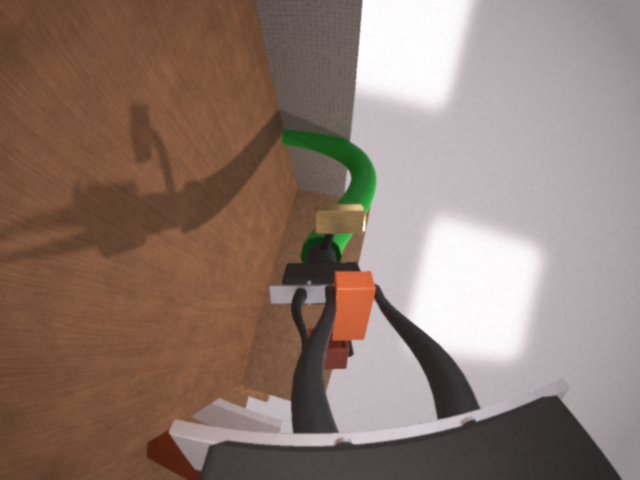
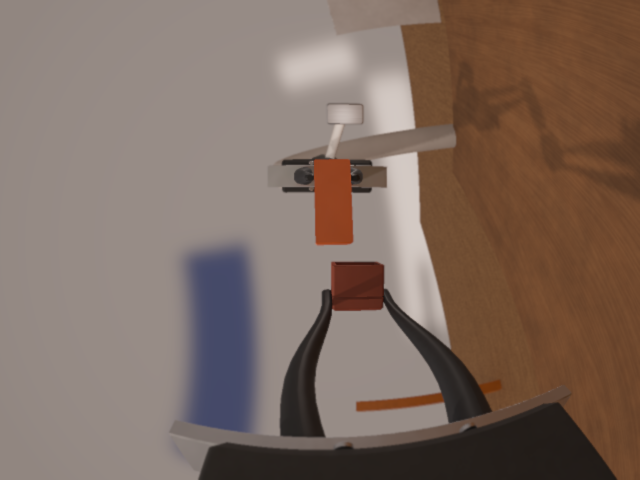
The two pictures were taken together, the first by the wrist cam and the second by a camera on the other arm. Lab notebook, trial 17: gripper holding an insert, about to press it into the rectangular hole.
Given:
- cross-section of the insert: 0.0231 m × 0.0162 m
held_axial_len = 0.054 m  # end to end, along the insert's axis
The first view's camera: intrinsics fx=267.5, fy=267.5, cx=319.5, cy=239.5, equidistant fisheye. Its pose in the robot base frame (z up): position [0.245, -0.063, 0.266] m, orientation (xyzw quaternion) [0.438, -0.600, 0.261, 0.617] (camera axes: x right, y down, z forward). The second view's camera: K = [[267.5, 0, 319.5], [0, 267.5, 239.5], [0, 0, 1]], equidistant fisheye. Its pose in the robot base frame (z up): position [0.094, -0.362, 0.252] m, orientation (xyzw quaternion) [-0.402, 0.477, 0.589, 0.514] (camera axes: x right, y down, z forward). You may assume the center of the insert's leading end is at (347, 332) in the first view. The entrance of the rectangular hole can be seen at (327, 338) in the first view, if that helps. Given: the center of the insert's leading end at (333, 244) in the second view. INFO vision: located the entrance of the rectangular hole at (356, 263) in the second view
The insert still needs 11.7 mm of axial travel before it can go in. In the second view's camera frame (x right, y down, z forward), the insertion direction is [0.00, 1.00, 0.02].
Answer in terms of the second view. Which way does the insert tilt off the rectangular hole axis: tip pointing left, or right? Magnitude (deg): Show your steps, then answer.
Tip at (333, 244)
50 mm back along its center line: (331, 168)
If it were straight, that would be at (333, 166)
The difference has a component of 2.2 px left
At about 1.53 px/mm, that's 2.2 / 1.53 = 1.4 mm
Its tail end leans asin(1.4 / 50) = 2° that way, so its tip points right
Answer: Right, 2°
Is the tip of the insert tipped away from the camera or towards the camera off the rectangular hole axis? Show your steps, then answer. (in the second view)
If it were straight, the insert would be seen about 88° from end-on
It's seen about 93° from end-on
Its tail end leans 93 - 88 = 5° away from the camera, so its tip points towards the camera
Answer: Towards
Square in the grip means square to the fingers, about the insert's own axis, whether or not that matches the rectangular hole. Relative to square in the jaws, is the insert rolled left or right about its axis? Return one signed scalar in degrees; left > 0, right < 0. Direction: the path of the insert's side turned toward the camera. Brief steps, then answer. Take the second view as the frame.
Across its tip, its midline runs from (316, 244) to (350, 244)
Square in the fingers, that would run from (316, 244) to (350, 244)
So it's rolled about 0°
Answer: 0
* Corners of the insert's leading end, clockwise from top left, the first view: (332, 324), (360, 324), (362, 339), (333, 340)
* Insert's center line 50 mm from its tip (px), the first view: (354, 284)
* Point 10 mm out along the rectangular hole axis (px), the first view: (328, 330)
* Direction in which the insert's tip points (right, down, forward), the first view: [-0.02, 0.82, 0.57]
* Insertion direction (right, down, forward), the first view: [0.01, 0.87, 0.49]
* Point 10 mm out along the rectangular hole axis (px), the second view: (356, 247)
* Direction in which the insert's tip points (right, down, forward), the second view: [0.02, 1.00, -0.08]
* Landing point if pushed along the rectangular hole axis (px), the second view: (333, 262)
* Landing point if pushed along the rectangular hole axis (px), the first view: (346, 341)
